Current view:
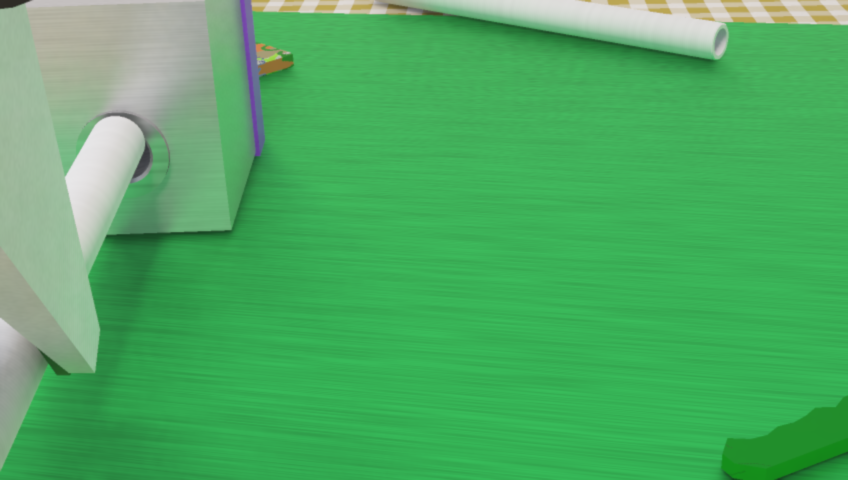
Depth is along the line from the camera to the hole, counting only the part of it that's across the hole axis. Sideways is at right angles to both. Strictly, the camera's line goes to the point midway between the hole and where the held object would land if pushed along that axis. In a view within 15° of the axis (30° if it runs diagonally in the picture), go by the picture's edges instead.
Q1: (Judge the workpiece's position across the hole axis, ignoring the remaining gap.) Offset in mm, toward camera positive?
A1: 3.0 mm
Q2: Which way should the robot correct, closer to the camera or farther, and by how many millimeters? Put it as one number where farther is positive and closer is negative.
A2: +3.0 mm
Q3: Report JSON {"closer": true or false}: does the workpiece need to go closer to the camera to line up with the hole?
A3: {"closer": false}
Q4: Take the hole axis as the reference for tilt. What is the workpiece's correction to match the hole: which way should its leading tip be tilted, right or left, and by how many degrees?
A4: Right, 2 degrees
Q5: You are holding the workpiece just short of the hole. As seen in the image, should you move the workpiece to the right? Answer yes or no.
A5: Yes
